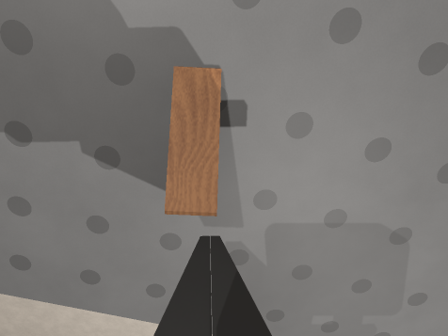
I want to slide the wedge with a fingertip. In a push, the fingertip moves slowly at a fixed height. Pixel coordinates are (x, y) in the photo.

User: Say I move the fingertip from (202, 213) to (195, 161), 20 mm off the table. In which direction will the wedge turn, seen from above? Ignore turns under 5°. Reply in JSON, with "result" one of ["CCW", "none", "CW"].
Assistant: {"result": "none"}
